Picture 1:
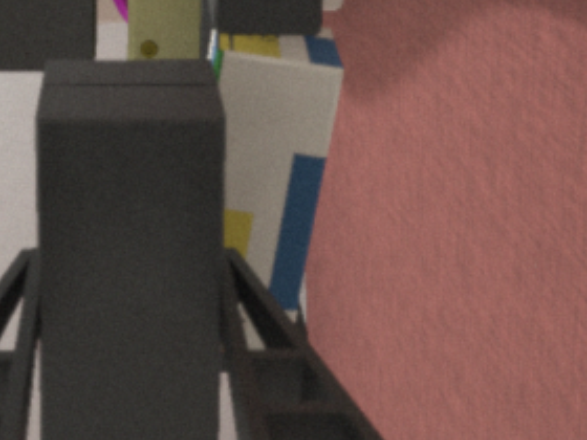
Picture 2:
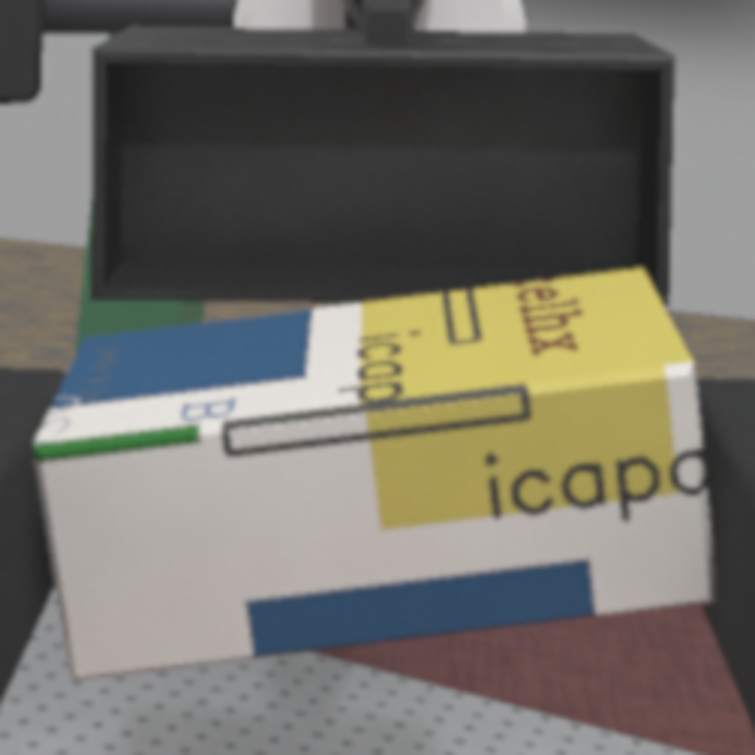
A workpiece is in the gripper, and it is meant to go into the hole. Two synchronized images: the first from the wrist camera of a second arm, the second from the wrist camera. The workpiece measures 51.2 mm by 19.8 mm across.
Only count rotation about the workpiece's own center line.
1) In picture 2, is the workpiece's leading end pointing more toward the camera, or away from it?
away

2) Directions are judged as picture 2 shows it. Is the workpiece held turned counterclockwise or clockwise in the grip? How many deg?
8° counterclockwise

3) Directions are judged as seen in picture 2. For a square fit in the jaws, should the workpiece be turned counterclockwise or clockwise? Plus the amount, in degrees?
8° clockwise

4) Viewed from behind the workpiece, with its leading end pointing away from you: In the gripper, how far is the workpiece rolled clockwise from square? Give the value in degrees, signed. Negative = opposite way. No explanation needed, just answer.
-8

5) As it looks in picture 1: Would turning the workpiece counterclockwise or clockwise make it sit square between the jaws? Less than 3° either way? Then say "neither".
counterclockwise
